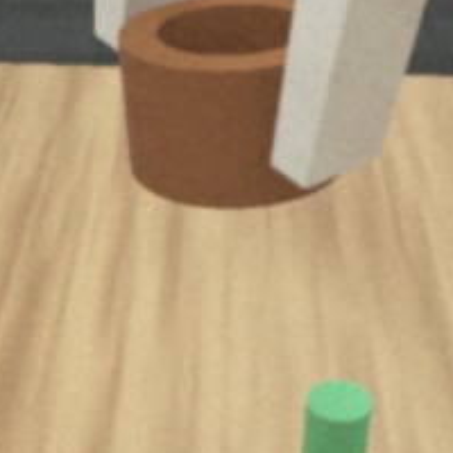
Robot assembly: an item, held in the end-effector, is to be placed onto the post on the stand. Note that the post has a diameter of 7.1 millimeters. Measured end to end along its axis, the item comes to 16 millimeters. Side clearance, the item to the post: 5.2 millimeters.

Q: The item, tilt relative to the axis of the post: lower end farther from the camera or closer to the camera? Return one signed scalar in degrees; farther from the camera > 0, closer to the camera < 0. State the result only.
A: -1
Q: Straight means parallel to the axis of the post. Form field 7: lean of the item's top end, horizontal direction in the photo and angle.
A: Left, 4°
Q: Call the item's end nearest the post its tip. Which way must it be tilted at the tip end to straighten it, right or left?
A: left
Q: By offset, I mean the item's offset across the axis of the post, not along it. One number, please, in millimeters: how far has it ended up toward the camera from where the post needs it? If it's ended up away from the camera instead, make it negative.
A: -29.0 mm
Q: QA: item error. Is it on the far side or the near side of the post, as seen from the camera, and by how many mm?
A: Far side, 29.0 mm
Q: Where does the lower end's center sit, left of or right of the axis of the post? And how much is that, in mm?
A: 13.0 mm left
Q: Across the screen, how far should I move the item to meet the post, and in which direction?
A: 13.0 mm to the right
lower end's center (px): (239, 160)
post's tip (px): (339, 400)
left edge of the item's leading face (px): (131, 161)
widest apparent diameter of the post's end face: 67 px
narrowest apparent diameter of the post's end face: 41 px
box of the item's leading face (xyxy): [131, 116, 348, 210]
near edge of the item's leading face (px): (231, 210)
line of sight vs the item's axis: 65°
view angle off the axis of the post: 52°
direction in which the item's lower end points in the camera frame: [0.04, 0.84, 0.54]
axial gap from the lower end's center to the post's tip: 13.1 mm
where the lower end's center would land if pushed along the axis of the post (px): (236, 253)
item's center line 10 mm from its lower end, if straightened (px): (241, 82)
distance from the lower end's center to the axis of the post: 31.8 mm
